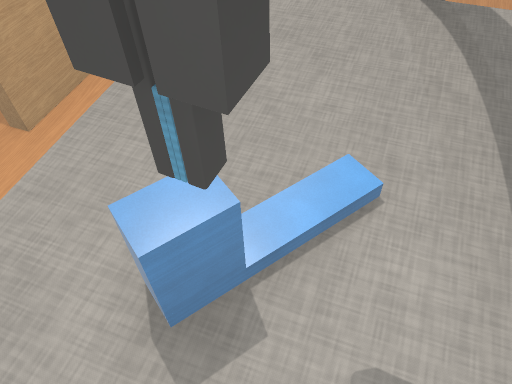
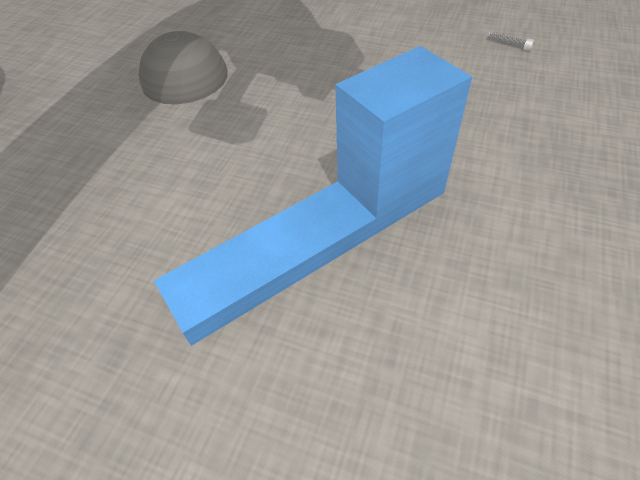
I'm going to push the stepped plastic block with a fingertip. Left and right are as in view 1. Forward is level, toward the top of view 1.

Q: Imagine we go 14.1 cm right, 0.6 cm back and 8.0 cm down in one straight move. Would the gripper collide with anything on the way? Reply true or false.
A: false
